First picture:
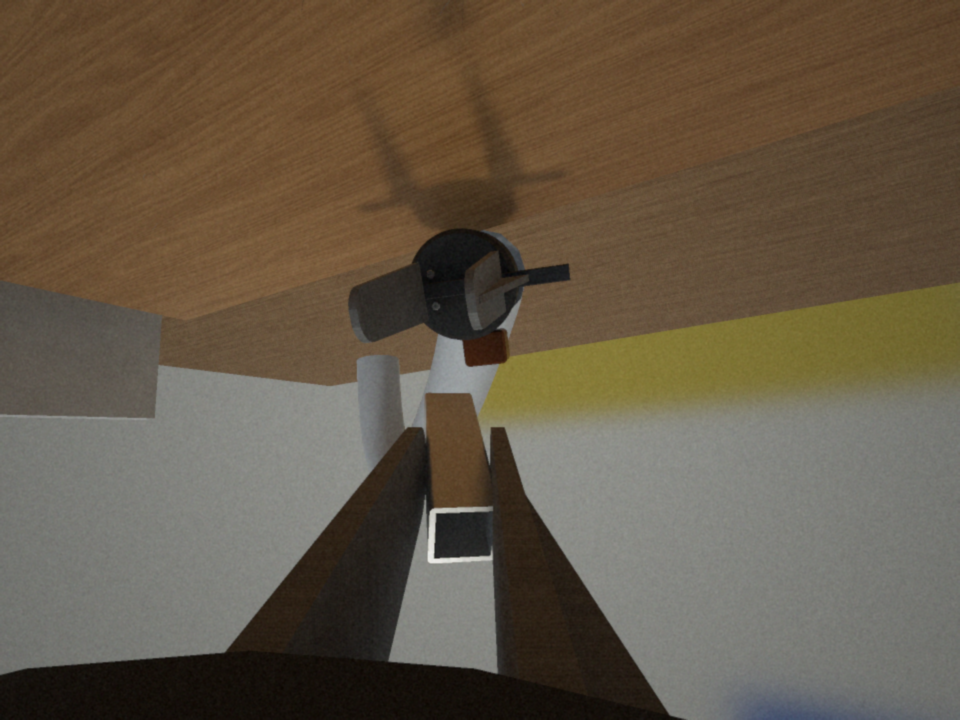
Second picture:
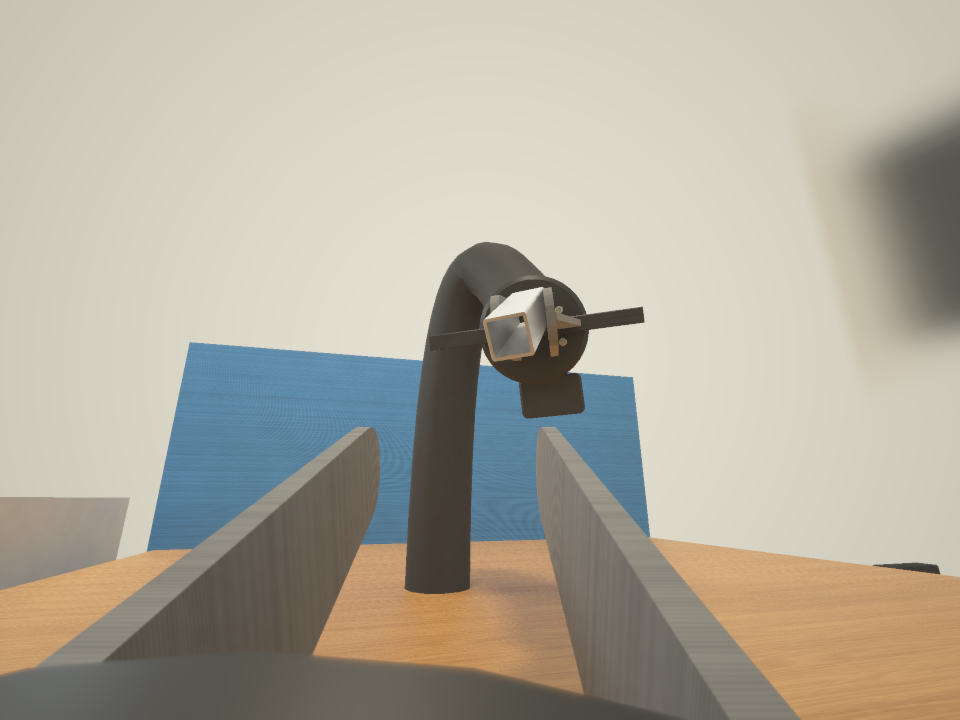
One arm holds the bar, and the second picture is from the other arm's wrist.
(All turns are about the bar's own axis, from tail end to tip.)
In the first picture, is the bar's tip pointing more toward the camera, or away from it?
away
